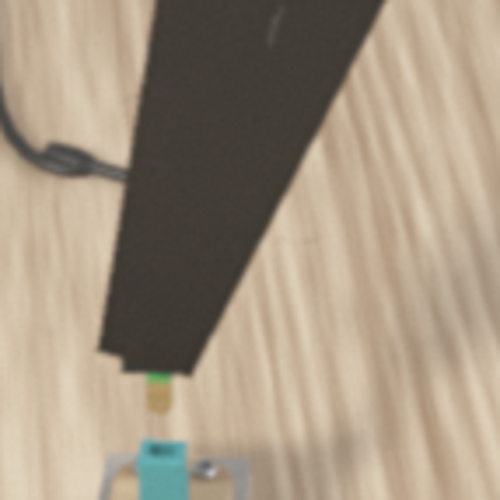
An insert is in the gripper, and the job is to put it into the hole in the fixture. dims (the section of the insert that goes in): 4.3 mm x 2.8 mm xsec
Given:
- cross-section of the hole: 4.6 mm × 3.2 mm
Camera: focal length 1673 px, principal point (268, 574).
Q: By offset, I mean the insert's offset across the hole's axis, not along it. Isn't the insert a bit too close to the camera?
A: No
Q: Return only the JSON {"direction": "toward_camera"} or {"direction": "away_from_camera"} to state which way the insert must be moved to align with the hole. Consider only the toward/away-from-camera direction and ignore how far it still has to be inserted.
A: {"direction": "toward_camera"}
